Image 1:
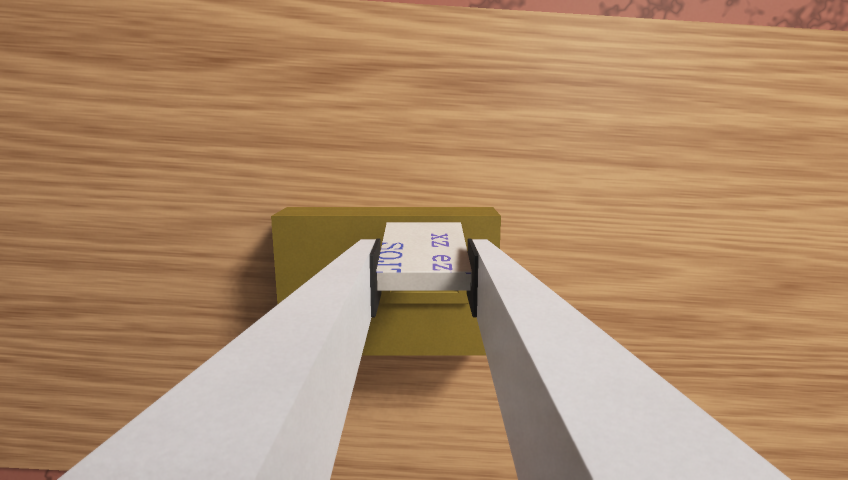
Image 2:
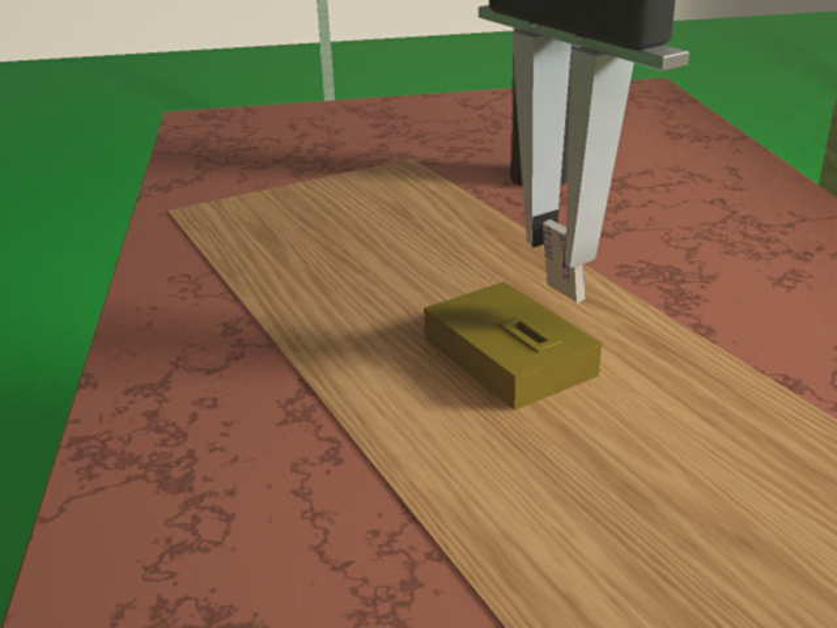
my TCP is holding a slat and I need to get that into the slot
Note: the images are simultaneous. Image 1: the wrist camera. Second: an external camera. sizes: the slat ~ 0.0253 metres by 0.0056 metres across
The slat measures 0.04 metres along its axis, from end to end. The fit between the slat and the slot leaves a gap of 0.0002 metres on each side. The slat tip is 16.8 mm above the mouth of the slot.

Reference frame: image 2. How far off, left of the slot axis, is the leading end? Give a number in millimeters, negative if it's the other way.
-19.2
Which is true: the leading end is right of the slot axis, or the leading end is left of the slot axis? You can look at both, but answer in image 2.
Right
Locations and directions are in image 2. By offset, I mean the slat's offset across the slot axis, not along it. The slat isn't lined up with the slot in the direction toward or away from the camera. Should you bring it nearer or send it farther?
Nearer
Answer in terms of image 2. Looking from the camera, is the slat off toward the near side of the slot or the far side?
Far side
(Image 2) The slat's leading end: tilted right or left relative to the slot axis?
Right
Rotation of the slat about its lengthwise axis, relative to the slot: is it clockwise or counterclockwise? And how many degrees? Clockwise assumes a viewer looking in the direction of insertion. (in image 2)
0°
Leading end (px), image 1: [423, 230]
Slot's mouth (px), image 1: [424, 284]
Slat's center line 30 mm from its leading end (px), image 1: [423, 266]
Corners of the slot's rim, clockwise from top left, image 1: [391, 277], [457, 277], [457, 291], [391, 291]
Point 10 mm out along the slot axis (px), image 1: [424, 293]
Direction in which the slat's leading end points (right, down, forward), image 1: [0.00, -0.36, 0.93]
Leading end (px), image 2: [565, 292]
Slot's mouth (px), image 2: [528, 331]
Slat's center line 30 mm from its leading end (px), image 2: [562, 245]
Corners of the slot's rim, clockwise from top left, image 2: [510, 323], [518, 320], [547, 340], [539, 343]
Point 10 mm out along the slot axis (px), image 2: [529, 315]
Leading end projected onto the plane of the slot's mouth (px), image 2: [564, 318]
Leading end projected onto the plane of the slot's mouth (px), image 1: [423, 220]
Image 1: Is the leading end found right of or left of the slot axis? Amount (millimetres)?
Left, 0.1 mm
